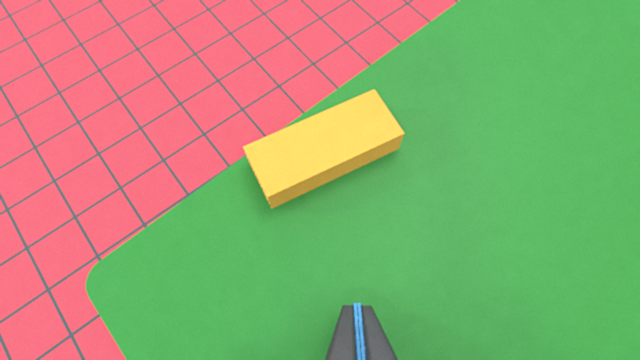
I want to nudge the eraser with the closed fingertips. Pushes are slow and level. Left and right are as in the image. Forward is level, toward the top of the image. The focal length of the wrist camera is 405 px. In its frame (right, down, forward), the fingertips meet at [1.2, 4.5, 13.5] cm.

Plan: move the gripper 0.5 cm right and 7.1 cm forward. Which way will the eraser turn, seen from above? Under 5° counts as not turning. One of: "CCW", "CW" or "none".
CCW
